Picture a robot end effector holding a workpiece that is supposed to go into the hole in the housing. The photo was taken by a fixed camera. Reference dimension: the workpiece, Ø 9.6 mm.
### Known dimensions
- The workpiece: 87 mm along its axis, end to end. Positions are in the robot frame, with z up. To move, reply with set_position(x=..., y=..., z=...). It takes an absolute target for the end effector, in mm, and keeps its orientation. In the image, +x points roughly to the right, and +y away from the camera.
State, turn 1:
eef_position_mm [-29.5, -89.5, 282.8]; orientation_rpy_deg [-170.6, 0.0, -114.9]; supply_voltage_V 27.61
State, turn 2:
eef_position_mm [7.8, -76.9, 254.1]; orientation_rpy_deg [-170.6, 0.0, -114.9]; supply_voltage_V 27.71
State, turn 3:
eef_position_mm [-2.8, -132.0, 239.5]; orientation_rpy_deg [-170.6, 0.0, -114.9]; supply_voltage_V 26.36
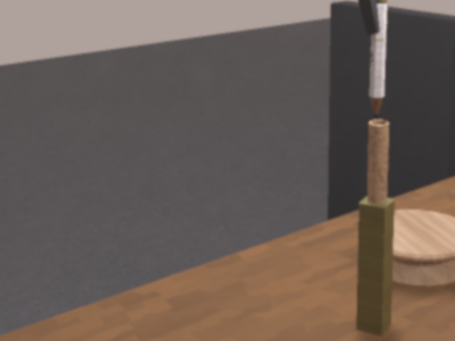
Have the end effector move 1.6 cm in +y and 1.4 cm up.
set_position(x=-2.8, y=-116.0, z=253.5)

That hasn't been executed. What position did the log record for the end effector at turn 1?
[-29.5, -89.5, 282.8]
